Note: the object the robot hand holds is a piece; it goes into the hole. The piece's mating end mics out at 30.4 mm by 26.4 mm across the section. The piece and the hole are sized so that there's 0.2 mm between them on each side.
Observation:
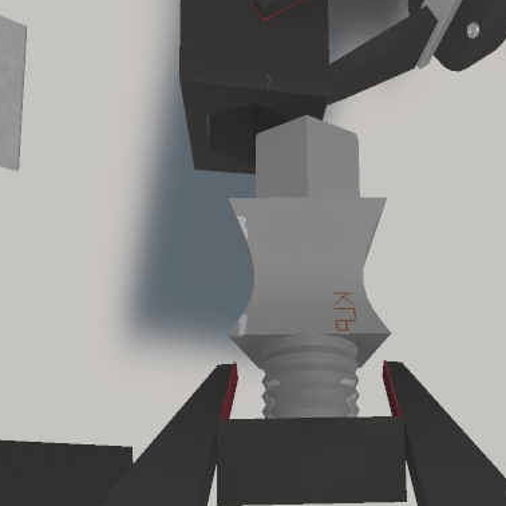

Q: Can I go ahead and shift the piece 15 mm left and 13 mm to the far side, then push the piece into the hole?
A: Not yet. Twist the piece 9.0° clockwise, as seen from its tail end. Then make that move, and guide it straight in.
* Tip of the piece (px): (307, 149)
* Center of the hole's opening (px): (253, 137)
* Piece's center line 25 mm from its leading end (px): (308, 238)
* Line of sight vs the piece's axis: 58.2°
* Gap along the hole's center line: 11 mm
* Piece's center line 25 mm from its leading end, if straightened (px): (308, 238)
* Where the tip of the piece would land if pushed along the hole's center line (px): (306, 110)
